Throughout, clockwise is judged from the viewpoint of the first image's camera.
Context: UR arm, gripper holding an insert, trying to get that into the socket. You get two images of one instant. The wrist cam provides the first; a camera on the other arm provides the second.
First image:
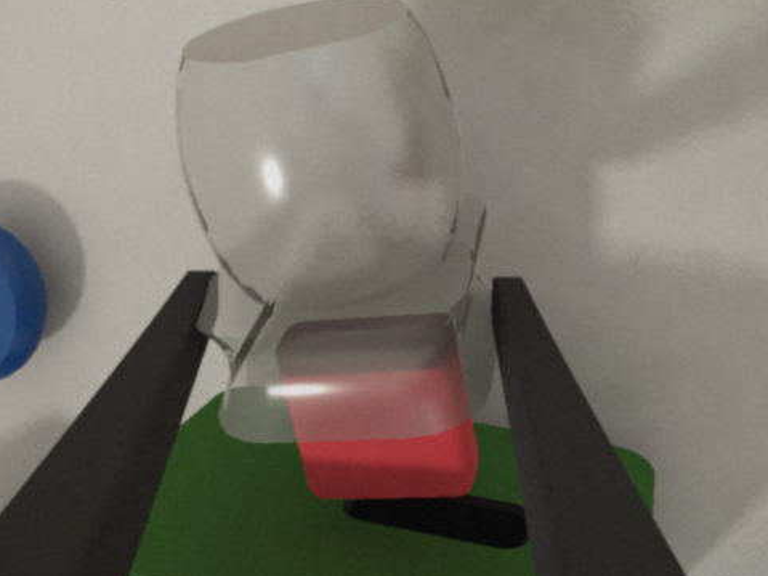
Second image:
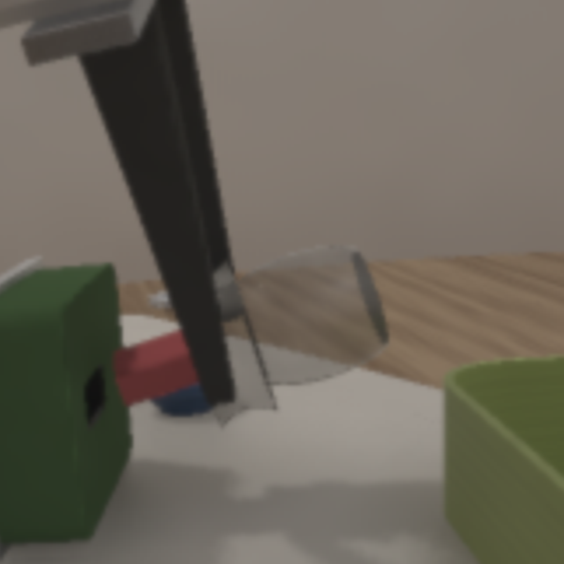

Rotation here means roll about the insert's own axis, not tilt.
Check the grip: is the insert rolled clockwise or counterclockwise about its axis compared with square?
Clockwise
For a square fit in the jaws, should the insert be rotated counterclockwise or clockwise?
Counterclockwise
